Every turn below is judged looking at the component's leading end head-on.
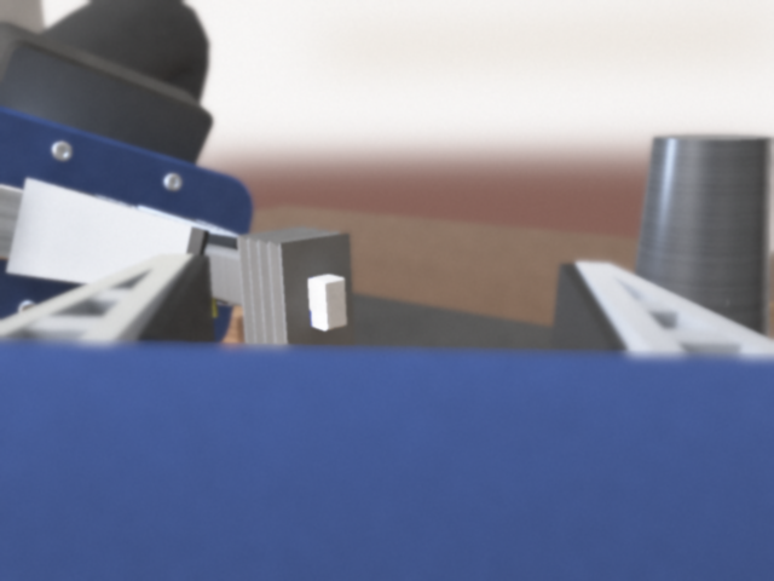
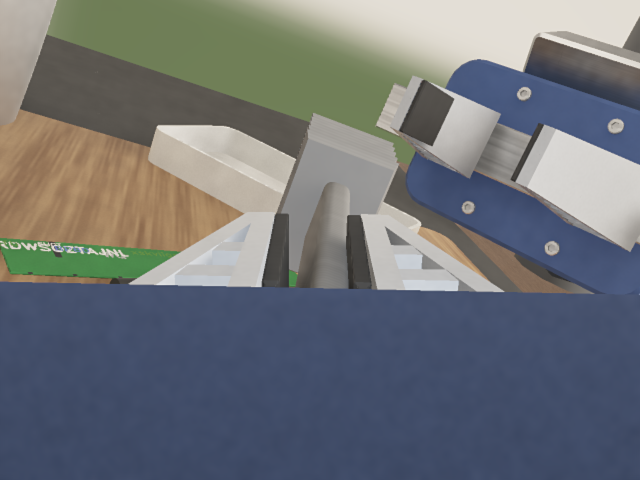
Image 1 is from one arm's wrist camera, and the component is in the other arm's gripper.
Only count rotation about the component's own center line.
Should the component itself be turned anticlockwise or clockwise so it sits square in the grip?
clockwise
